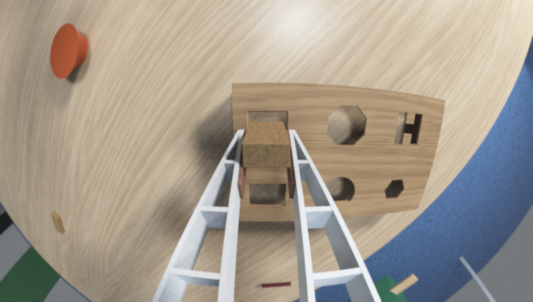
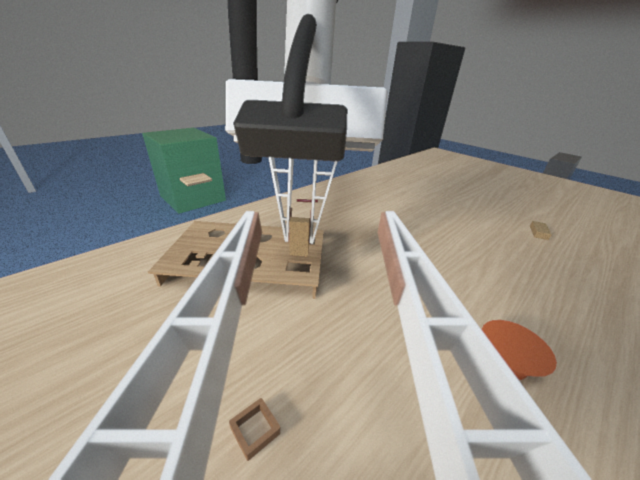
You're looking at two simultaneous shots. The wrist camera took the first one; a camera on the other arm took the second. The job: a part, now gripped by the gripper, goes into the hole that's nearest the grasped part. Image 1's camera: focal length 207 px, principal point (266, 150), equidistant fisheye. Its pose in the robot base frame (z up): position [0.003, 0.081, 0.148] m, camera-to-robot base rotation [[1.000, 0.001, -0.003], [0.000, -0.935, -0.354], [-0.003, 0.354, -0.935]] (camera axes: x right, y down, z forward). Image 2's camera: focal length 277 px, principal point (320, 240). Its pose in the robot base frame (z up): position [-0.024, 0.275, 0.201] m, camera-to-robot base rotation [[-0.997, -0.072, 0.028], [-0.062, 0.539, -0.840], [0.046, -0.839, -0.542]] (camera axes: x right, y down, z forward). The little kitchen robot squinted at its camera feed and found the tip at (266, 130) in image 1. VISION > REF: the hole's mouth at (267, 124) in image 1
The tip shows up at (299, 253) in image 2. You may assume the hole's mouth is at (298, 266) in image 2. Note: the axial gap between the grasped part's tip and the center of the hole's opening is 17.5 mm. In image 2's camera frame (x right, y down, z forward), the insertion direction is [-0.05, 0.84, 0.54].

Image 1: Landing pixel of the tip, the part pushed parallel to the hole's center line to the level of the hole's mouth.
(266, 123)
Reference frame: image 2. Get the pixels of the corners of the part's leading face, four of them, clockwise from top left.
(291, 249), (308, 250), (307, 256), (289, 255)
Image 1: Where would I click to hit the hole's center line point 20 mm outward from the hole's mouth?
(267, 133)
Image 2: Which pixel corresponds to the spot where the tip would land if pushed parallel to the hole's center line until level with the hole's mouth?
(299, 266)
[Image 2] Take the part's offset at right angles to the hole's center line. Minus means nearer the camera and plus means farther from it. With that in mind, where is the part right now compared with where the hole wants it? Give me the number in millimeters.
-1.1 mm
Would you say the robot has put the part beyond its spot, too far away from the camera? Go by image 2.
No
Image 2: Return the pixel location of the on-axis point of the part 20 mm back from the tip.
(299, 236)
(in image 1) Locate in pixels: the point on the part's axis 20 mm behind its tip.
(266, 141)
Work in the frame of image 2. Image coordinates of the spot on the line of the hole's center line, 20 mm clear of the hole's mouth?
(298, 250)
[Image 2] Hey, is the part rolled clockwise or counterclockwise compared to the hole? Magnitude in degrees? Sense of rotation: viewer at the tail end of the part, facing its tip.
0°
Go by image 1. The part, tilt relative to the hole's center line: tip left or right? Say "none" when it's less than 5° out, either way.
none
